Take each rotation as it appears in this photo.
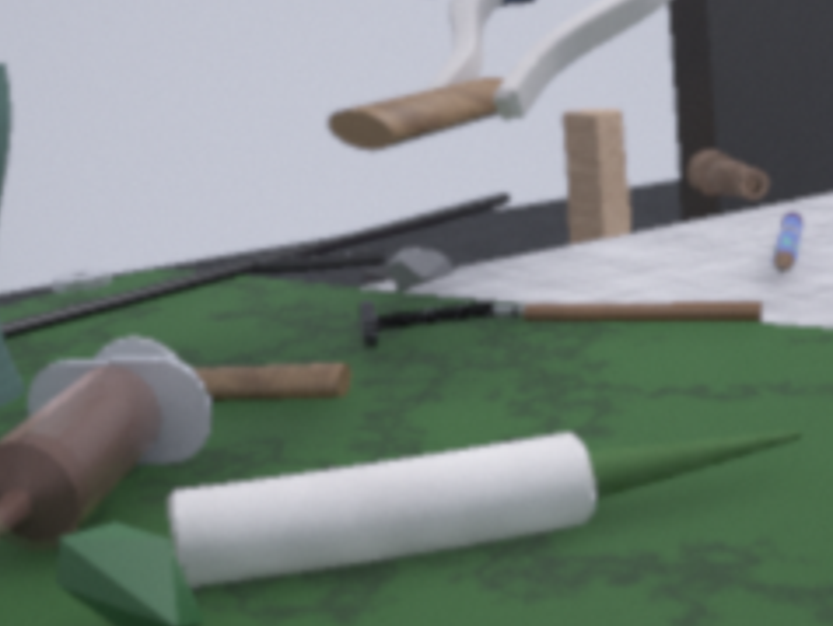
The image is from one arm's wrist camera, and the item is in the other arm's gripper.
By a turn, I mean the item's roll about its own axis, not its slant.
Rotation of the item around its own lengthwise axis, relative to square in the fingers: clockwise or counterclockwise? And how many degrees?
Clockwise, 16°
